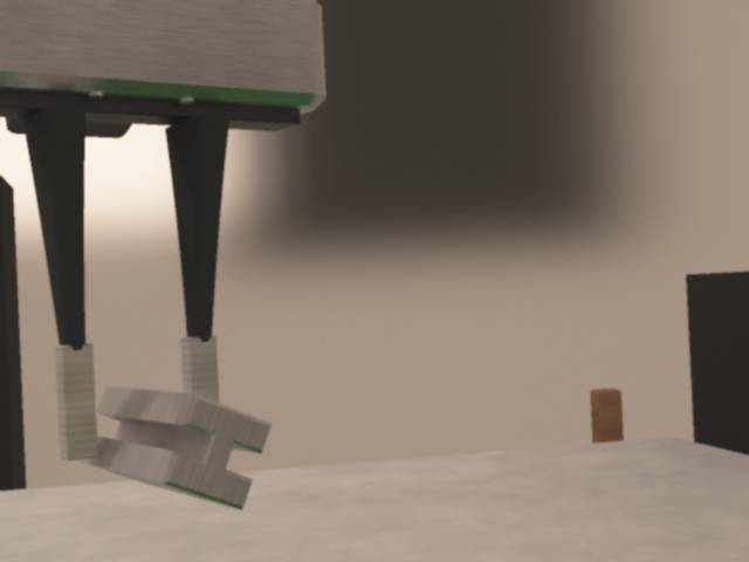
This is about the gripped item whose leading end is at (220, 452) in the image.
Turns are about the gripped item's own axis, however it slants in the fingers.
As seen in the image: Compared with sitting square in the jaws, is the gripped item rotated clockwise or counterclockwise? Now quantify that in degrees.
25° clockwise
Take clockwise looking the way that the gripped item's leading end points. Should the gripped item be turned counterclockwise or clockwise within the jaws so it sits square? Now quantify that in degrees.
25° clockwise
